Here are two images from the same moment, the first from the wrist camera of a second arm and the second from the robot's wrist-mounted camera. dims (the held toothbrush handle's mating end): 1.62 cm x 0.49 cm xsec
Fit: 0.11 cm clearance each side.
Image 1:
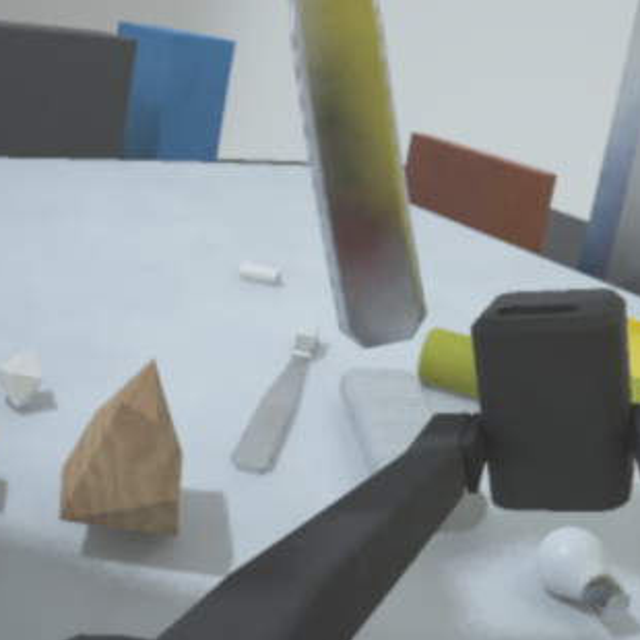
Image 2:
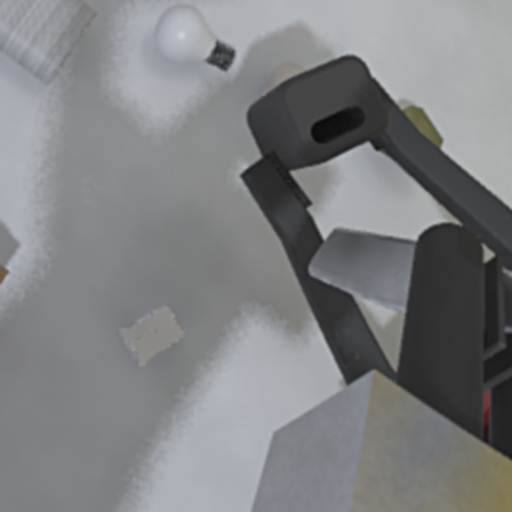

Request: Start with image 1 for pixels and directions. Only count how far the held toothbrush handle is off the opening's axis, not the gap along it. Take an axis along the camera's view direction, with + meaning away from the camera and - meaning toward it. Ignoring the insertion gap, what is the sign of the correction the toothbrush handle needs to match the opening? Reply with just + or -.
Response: +
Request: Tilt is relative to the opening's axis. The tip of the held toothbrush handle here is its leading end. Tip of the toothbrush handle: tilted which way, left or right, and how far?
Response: 2.5° to the right
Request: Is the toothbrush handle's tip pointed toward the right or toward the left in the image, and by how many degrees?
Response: Toward the right, 2.5°
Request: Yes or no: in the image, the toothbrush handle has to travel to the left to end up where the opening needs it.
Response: No
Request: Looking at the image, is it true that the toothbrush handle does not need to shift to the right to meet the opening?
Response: No
